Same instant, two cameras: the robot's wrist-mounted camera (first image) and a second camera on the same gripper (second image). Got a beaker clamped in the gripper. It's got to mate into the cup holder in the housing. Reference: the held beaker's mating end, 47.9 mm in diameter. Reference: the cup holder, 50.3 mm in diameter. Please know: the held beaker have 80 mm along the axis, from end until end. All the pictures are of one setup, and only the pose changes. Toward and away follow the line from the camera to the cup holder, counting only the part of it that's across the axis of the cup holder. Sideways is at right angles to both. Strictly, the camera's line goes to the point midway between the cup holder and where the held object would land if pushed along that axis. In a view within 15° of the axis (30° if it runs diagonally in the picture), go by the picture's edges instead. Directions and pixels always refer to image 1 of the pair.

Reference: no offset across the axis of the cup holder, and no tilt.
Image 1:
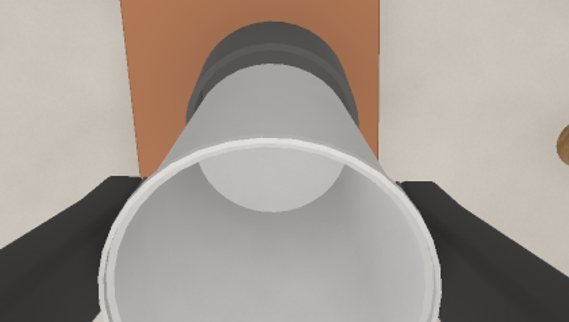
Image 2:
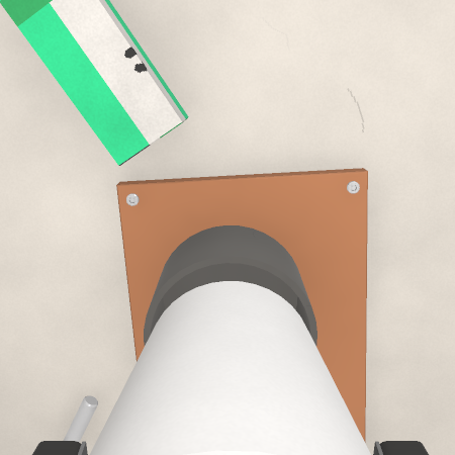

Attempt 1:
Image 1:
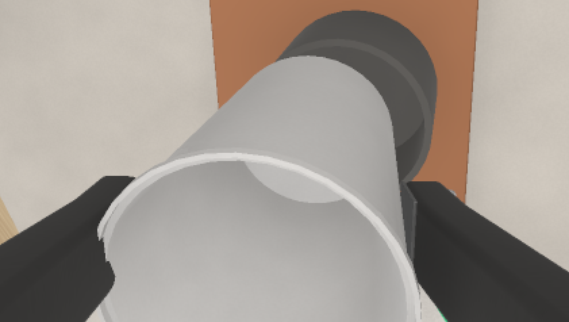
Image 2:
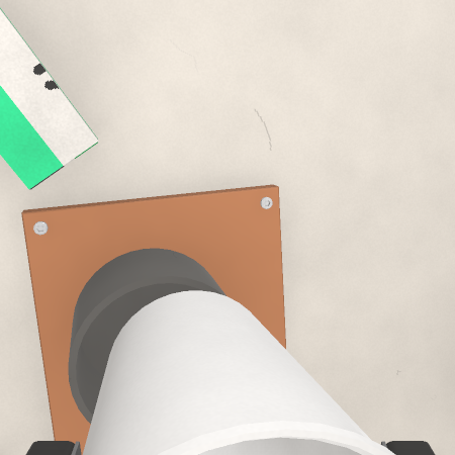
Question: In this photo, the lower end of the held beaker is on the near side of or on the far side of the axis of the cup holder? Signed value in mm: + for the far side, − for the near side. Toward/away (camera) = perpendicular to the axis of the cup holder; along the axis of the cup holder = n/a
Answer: 3.0
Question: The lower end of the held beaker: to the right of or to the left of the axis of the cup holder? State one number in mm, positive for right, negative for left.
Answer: -6.8
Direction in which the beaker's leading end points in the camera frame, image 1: [0.21, -0.38, 0.90]
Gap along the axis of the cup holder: 6.2 mm
